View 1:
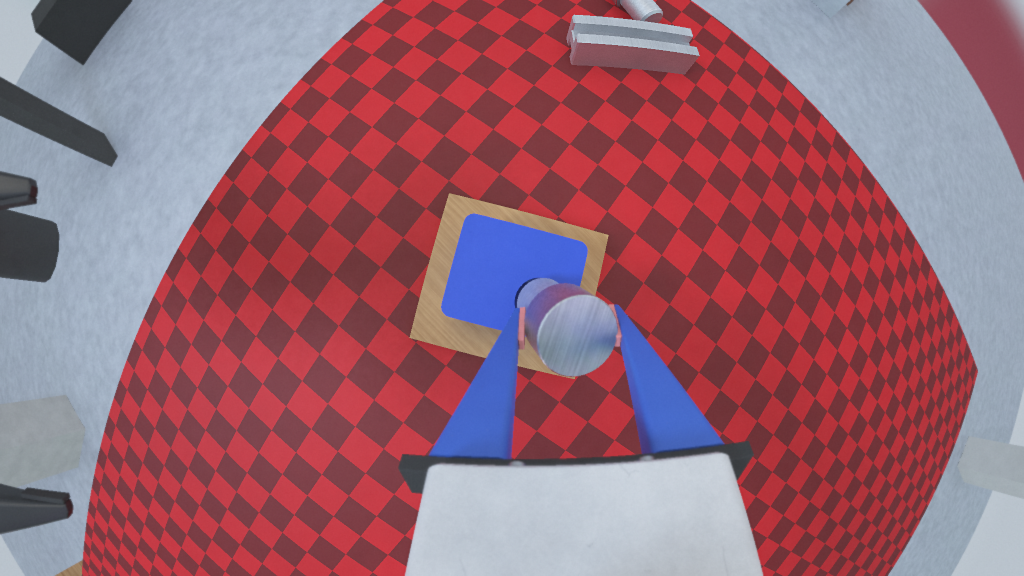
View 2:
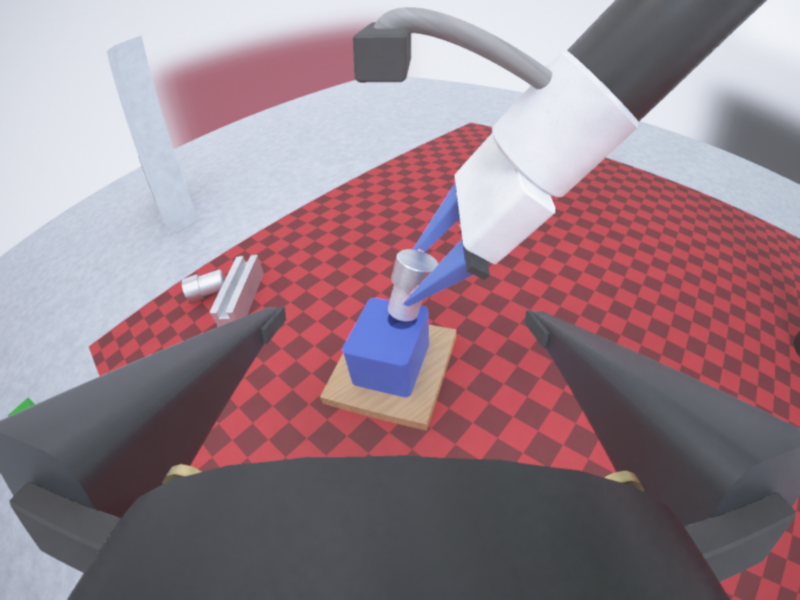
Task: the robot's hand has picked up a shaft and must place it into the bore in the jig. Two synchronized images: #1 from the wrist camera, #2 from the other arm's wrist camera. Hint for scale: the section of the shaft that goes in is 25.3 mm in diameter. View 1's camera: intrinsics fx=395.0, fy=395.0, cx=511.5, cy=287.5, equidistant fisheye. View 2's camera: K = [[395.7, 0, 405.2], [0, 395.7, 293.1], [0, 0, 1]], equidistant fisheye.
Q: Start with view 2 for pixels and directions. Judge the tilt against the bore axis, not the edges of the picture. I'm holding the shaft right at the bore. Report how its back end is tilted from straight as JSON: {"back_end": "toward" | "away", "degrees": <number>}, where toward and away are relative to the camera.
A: {"back_end": "away", "degrees": 7}
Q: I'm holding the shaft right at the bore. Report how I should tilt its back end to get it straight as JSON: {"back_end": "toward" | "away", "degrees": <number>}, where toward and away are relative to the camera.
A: {"back_end": "toward", "degrees": 7}
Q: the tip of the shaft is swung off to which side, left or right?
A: left
